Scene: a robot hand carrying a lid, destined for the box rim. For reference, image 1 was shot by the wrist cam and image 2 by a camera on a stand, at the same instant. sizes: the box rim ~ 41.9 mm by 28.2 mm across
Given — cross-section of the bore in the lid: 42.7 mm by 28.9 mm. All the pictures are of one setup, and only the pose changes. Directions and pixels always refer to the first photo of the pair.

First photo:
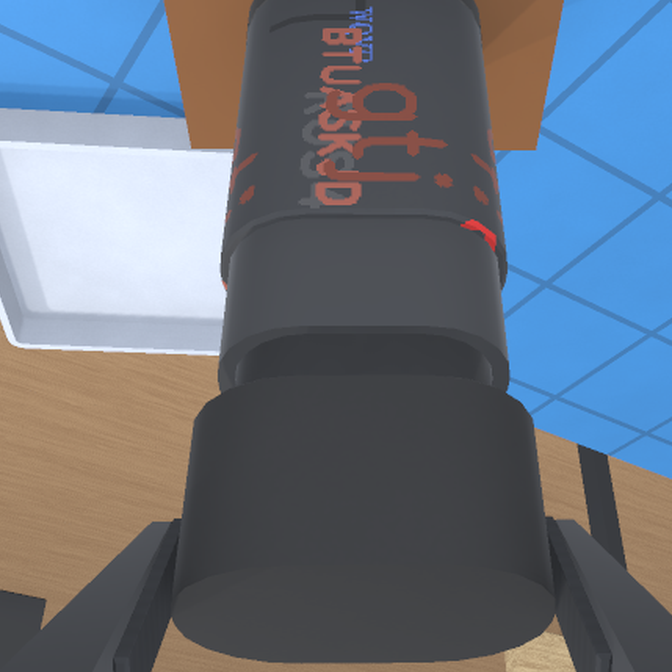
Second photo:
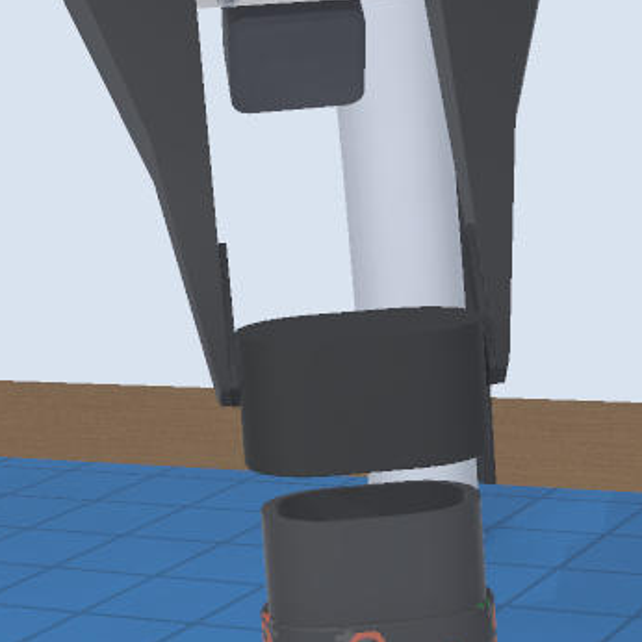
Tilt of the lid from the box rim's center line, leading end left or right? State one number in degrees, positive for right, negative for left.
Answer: 0
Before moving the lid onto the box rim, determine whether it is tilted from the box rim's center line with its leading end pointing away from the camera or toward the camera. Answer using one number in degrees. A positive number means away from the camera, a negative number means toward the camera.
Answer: 0
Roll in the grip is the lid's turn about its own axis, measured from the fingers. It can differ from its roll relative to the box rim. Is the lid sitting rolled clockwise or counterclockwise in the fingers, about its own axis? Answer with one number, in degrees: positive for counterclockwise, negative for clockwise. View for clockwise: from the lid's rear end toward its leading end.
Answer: 0
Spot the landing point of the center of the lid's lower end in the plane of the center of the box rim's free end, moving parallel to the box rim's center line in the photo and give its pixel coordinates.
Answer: [364, 384]
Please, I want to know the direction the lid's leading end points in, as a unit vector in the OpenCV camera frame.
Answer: [-0.01, -0.78, 0.62]

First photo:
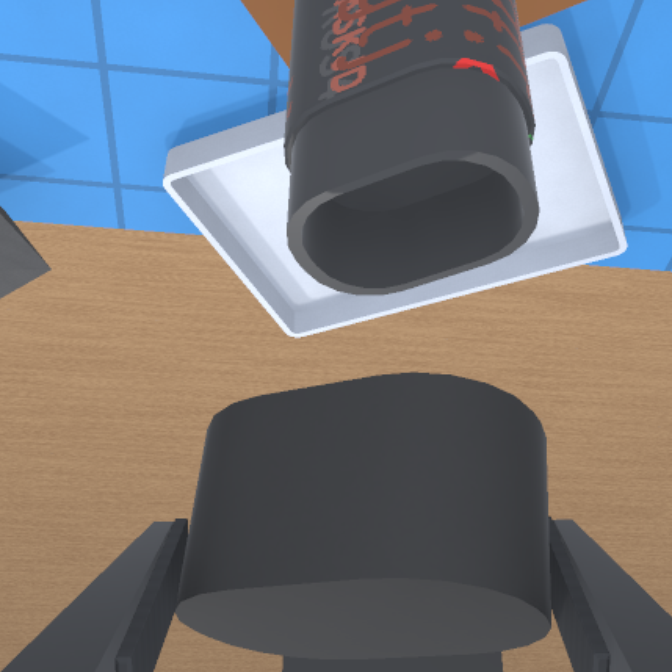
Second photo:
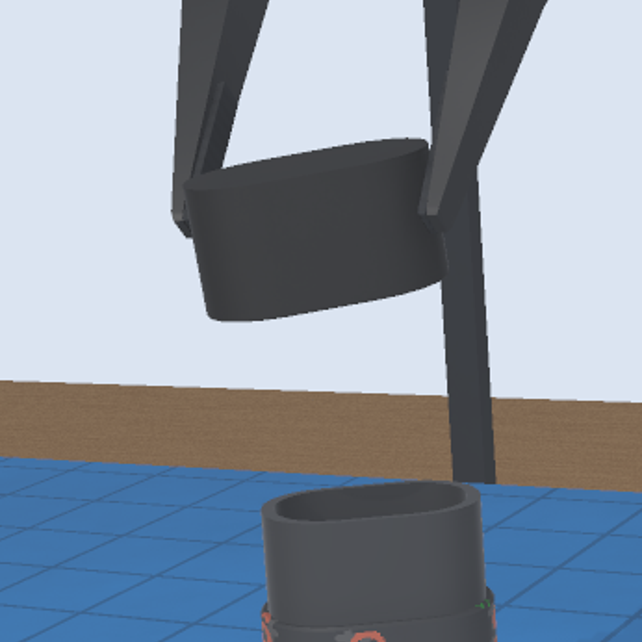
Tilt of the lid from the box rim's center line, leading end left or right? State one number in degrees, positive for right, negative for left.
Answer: 5
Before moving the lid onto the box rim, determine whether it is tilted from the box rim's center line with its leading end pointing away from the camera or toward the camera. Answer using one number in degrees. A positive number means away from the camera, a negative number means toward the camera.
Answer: -5
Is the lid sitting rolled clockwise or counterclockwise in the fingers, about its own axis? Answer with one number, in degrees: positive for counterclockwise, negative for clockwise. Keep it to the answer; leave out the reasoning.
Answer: 26
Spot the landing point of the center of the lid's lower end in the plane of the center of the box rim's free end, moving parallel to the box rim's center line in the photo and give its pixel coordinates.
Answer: [372, 222]
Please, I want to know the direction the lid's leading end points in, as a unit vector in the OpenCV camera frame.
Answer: [0.06, -0.83, 0.55]

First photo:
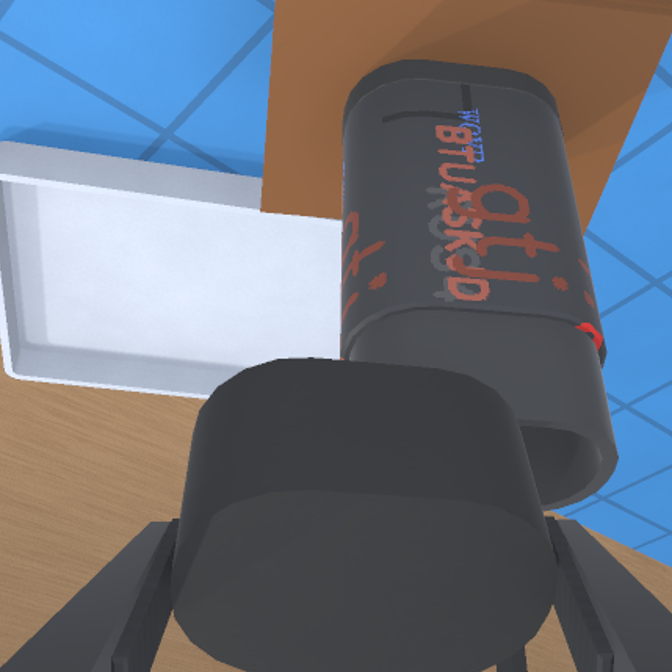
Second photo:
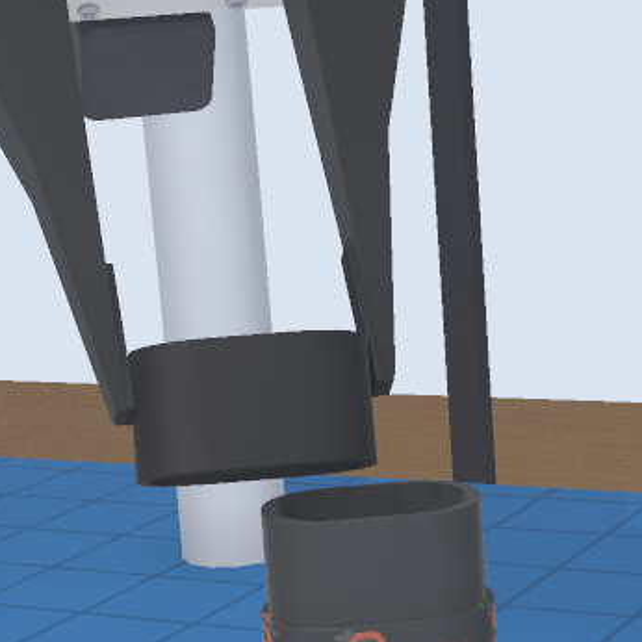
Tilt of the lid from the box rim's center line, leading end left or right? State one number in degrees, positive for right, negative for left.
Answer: -4
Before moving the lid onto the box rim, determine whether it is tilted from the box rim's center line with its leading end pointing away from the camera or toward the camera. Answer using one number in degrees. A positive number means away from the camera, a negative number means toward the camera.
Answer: 17
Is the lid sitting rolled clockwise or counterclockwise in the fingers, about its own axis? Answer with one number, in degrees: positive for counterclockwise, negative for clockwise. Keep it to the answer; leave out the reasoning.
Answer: -8
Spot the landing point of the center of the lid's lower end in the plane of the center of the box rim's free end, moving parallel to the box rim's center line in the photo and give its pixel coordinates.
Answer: [358, 424]
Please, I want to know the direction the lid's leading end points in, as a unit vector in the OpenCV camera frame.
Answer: [-0.07, -0.54, 0.84]

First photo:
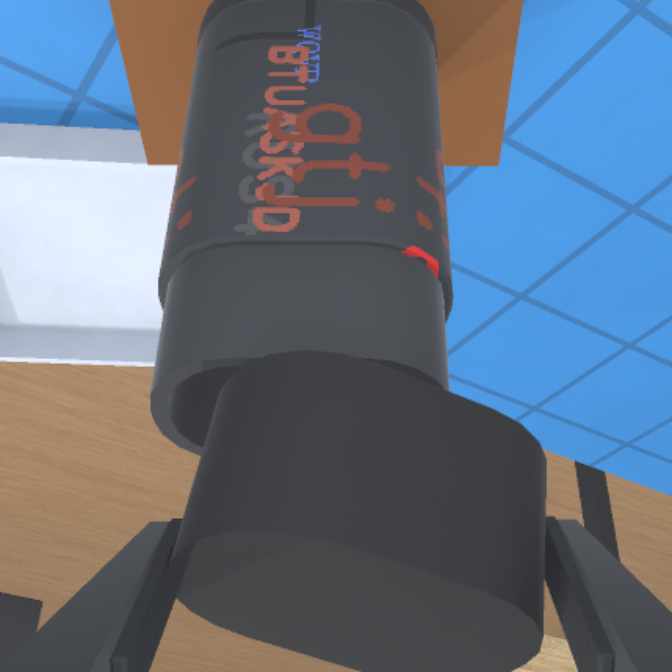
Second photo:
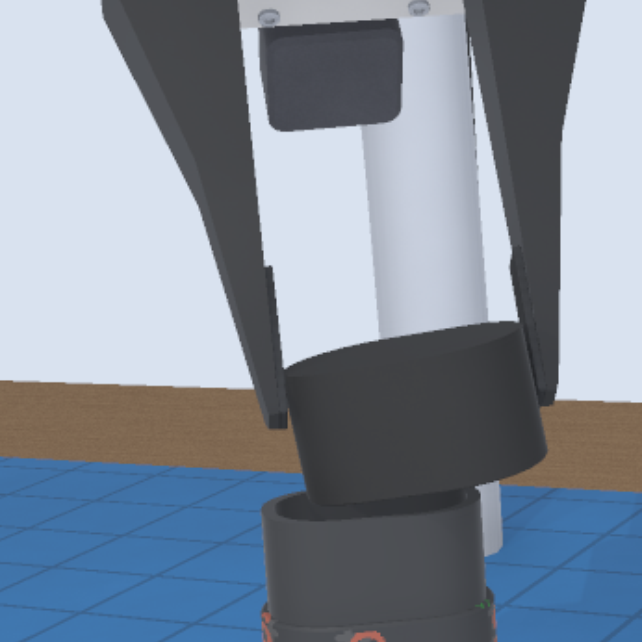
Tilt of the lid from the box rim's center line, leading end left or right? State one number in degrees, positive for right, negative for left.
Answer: 8
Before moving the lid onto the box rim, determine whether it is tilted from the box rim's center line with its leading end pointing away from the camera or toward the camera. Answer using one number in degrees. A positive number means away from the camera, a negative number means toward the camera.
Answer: 2
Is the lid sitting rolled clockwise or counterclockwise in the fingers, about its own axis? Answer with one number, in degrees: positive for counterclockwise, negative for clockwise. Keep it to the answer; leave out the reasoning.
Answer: -25
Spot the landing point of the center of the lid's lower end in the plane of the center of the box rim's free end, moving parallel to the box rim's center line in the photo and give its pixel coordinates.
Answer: [380, 416]
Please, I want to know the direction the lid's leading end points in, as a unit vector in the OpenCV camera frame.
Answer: [0.12, -0.75, 0.65]

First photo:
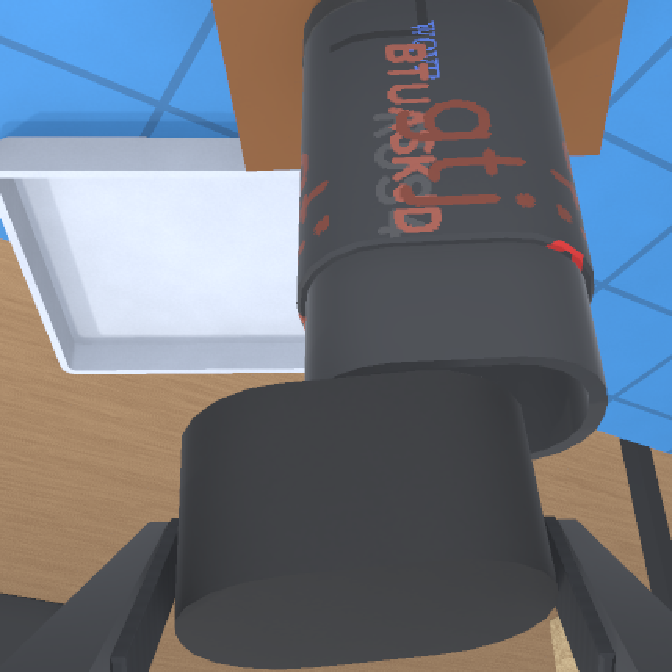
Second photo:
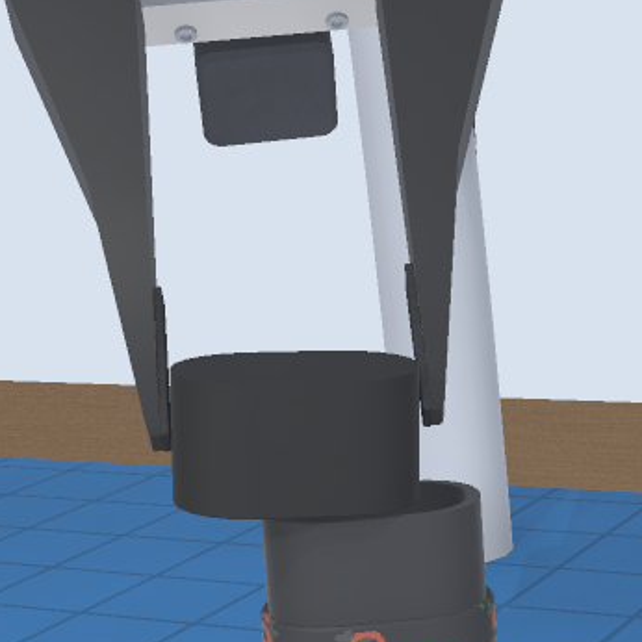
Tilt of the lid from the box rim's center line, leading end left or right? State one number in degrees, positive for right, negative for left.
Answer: -3
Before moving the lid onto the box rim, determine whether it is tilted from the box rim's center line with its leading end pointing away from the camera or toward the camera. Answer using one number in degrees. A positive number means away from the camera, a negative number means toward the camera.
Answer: -1
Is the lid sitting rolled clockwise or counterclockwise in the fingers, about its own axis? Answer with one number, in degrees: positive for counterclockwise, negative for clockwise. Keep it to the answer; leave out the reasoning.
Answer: 2
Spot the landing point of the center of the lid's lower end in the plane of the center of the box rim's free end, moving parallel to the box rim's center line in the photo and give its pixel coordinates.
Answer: [354, 425]
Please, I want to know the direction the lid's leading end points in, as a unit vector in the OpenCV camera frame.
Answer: [-0.09, -0.79, 0.61]
